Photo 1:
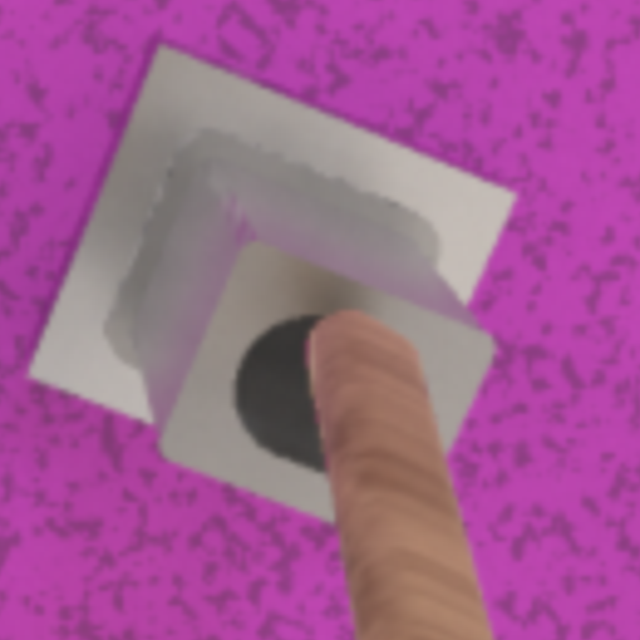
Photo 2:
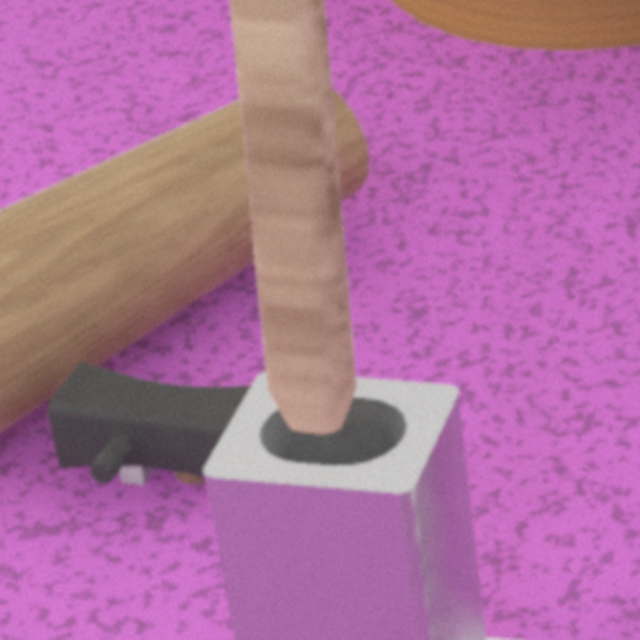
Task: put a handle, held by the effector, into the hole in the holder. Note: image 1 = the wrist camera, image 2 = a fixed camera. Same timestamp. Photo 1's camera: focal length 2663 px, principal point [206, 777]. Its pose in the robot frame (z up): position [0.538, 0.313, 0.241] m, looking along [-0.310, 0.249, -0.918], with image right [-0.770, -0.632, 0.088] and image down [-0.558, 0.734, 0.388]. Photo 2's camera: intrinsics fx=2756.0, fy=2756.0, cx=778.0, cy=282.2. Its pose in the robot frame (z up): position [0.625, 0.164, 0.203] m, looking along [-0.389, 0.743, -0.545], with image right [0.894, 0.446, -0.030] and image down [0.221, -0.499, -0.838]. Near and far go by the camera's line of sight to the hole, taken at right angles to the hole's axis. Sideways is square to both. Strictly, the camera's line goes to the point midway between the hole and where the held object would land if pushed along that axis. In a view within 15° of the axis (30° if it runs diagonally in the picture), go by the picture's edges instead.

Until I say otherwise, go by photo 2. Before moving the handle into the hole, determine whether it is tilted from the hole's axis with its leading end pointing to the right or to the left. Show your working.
Leading end at [315, 424]
30 mm back along its center line: [288, 125]
If it were straight, that would be at [274, 149]
The difference has a component of 17.5 px to the right
At about 11.39 px/mm, that's 17.5 / 11.39 = 1.5 mm
Its back end leans asin(1.5 / 30) = 3° that way, so its leading end points to the left
So: left

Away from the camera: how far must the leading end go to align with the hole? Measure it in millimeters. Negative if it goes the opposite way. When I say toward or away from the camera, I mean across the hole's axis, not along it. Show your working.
Photo 2: leading end at [315, 424], hole at [333, 430]
Photo 1: leading end at [359, 336], hole at [327, 397]
Let g be the gap along the axis, d the offset away from photo 2's camera, and s the offset to the right in photo 2
s ≈ -1.6 mm
In photo 2 it looks 0.8 mm out along the axis: 0.82 g + 0.58 d = 0.8
In photo 1 it looks -2.8 mm out along the axis: 0.29 g + 0.85 d - 0.44 s = -2.8
Solving: g = 5.1 mm, d = -5.9 mm
So: 5.9

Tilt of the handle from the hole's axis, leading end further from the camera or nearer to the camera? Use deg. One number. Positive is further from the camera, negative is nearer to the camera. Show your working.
If it were straight, the handle would be seen about 55° from end-on
It's seen about 64° from end-on
Its back end leans 64 - 55 = 9° further from the camera, so its leading end points nearer to the camera
So: -9

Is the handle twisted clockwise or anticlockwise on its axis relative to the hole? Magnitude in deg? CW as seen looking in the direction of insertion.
clockwise, 5°
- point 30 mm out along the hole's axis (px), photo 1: [386, 515]
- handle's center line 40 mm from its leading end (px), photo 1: [415, 593]
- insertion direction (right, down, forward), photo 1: [-0.09, -0.39, 0.92]
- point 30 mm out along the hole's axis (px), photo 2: [294, 163]
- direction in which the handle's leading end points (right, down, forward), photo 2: [0.01, 0.92, 0.40]
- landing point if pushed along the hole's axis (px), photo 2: [322, 467]
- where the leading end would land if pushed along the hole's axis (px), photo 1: [349, 320]
